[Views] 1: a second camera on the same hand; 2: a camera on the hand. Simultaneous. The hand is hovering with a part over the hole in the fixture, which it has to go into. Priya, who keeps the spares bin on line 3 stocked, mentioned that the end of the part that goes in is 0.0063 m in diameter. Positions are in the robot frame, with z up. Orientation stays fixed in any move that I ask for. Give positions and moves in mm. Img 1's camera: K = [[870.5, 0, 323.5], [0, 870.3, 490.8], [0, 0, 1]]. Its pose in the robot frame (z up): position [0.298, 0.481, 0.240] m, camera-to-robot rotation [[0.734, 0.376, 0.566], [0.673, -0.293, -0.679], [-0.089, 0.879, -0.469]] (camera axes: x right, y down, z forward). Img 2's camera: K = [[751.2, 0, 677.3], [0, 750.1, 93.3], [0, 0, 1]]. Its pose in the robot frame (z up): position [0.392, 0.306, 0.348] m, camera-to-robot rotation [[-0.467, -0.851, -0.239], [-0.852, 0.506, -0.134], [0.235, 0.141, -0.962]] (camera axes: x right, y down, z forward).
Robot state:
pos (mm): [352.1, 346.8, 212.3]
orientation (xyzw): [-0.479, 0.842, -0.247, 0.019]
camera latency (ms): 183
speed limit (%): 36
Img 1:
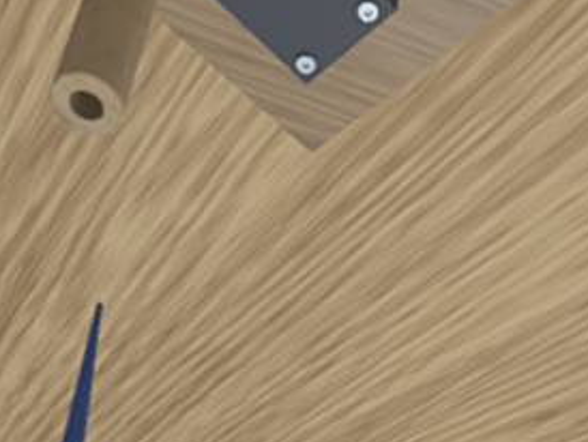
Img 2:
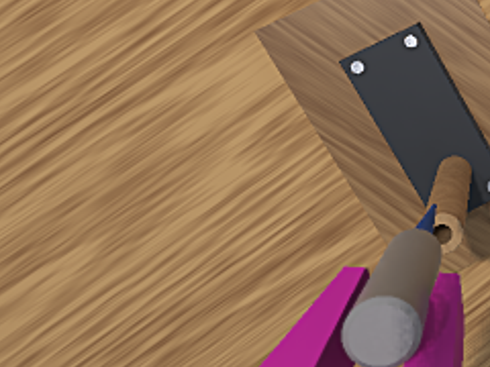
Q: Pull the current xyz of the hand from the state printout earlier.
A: [352.1, 346.8, 212.3]

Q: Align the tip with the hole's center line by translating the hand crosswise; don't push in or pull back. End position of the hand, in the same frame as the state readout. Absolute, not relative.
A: [336.0, 356.7, 212.3]

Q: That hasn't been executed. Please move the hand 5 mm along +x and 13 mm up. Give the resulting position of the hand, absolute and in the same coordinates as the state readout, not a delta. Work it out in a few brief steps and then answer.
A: Now at [352.1, 346.8, 212.3]
Move by [5.0, 0.0, 13.0]
x: 352.1 + 5.0 = 357.1
y: 346.8 + 0.0 = 346.8
z: 212.3 + 13.0 = 225.3
Answer: [357.1, 346.8, 225.3]
